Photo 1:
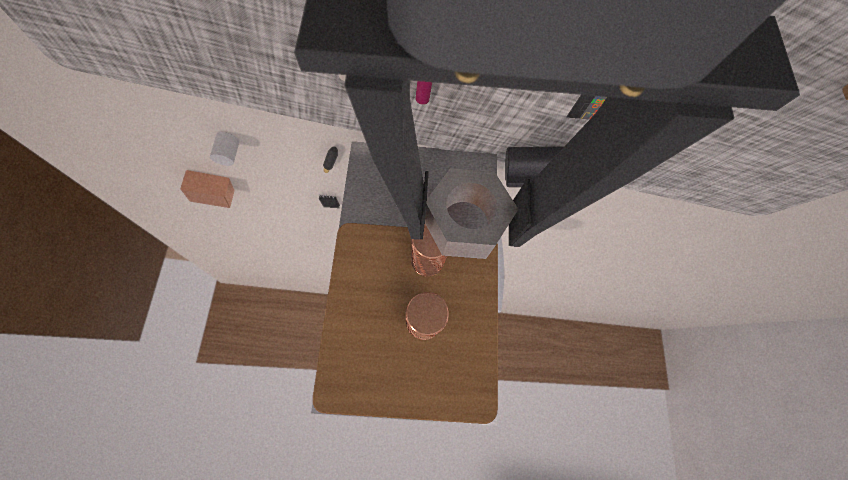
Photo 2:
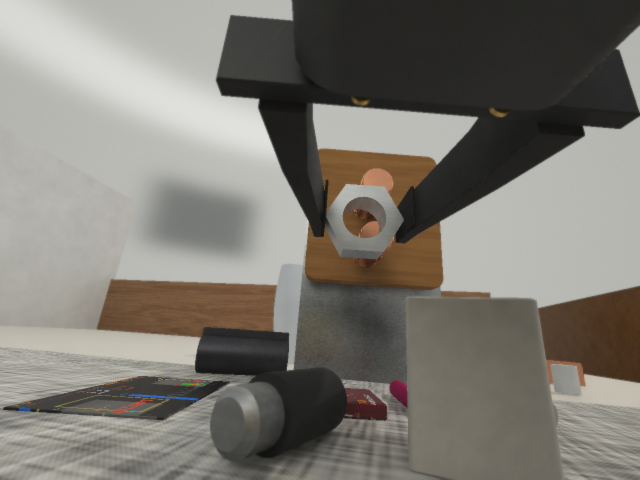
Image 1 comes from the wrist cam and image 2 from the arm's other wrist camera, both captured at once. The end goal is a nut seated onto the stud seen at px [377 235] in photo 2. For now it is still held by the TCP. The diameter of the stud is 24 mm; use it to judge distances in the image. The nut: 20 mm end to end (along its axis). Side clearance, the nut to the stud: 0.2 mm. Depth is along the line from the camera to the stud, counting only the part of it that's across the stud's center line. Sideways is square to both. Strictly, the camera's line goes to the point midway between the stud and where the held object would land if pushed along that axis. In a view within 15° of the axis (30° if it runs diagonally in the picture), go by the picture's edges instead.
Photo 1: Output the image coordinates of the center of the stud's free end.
[432, 238]
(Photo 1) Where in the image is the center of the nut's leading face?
[464, 222]
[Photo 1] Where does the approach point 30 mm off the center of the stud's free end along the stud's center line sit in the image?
[435, 220]
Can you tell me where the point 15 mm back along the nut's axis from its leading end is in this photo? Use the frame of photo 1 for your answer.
[470, 210]
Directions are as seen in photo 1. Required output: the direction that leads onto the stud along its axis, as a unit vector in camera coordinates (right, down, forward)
[-0.04, 0.31, 0.95]
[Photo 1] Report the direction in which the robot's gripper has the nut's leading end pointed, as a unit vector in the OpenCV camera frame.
[-0.06, 0.36, 0.93]
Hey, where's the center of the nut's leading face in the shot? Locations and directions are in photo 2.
[359, 227]
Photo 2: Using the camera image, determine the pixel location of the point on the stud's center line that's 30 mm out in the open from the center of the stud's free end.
[388, 219]
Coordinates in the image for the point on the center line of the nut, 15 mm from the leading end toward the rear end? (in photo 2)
[363, 220]
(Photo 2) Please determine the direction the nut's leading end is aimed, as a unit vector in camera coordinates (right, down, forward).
[-0.02, 0.27, 0.96]
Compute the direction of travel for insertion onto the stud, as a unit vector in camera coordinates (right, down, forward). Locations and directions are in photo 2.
[-0.04, 0.31, 0.95]
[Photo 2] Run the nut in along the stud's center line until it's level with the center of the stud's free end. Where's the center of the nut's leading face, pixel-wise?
[354, 238]
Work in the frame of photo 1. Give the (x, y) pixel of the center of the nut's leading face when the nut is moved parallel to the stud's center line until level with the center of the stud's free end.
[459, 235]
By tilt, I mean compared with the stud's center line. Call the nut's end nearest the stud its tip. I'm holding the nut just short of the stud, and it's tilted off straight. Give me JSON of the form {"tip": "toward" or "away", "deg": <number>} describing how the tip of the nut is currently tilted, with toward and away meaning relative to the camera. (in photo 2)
{"tip": "away", "deg": 3}
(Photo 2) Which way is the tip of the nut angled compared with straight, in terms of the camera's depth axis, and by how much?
Away from the camera, 3°
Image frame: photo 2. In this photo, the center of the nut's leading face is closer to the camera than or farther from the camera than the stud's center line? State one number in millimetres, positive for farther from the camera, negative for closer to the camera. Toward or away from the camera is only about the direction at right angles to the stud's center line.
-9.7
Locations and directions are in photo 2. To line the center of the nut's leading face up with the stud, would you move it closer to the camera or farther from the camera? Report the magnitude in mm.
9.7 mm farther
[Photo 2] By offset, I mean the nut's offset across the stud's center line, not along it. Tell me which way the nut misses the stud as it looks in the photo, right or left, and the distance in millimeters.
Left, 12.8 millimeters
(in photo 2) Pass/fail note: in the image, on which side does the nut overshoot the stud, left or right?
Left
